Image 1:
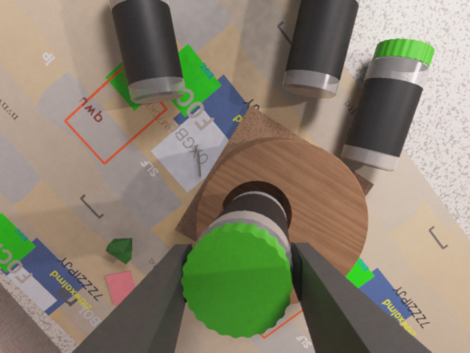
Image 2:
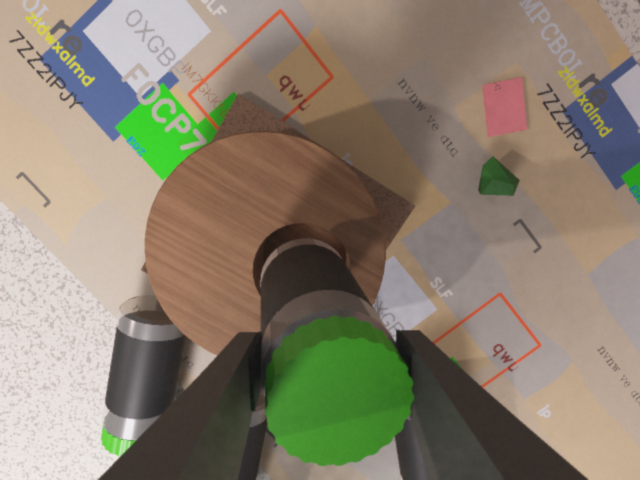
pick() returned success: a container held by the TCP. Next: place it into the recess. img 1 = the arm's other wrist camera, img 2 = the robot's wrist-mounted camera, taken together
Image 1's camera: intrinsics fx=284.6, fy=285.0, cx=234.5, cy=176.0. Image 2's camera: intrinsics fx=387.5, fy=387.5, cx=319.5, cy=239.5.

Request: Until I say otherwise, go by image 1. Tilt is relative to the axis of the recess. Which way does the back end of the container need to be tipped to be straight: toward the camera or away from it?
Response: The back end needs to be tipped away from the camera.
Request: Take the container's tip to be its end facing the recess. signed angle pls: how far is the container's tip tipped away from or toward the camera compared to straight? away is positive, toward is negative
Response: +7°
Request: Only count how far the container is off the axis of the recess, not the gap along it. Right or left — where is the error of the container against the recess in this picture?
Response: Left
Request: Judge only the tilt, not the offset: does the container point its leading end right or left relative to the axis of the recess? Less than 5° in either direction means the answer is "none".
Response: Right
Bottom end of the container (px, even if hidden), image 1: x=255, y=221
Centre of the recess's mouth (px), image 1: x=256, y=215
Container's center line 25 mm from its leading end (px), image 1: x=251, y=232
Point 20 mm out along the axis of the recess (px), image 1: x=258, y=225
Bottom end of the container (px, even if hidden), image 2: x=304, y=278
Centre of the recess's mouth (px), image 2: x=301, y=271
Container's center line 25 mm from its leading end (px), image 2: x=310, y=299
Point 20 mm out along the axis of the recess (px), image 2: x=299, y=282
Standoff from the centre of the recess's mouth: 13.0 mm
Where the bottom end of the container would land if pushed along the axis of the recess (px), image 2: x=305, y=271
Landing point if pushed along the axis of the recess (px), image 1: x=253, y=215
